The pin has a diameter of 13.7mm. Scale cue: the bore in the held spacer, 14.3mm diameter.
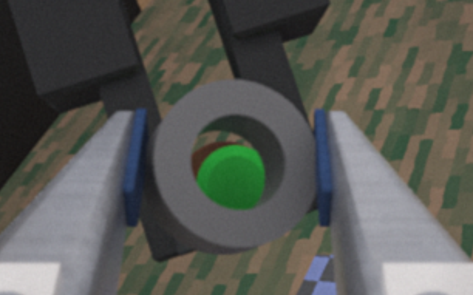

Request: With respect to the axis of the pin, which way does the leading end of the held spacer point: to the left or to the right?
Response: Left
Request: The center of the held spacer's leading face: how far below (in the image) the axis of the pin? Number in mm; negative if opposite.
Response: -1.2
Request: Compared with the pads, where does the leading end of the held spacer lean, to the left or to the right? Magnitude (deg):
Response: 16° left
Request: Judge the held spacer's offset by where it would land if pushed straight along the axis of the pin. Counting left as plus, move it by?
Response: -3.1 mm
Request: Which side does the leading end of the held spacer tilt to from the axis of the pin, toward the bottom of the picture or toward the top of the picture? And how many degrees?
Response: 9° down
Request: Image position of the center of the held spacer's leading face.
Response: x=221, y=175
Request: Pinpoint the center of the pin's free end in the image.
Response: x=236, y=184
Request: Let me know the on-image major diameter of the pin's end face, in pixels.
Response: 57
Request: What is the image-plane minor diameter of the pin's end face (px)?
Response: 56
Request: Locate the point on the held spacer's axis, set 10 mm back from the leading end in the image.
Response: x=237, y=162
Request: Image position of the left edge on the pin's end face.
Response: x=207, y=184
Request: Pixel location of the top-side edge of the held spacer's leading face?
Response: x=218, y=98
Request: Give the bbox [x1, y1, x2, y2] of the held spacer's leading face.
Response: [142, 99, 296, 254]
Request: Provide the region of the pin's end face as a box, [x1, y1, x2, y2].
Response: [208, 156, 264, 212]
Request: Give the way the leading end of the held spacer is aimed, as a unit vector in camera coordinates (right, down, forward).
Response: [-0.27, 0.24, 0.93]
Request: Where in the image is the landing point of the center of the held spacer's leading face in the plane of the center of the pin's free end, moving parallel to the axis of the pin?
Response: x=218, y=177
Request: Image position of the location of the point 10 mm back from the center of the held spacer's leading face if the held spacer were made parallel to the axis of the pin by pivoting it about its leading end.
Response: x=223, y=173
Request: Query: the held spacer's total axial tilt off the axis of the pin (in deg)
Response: 15
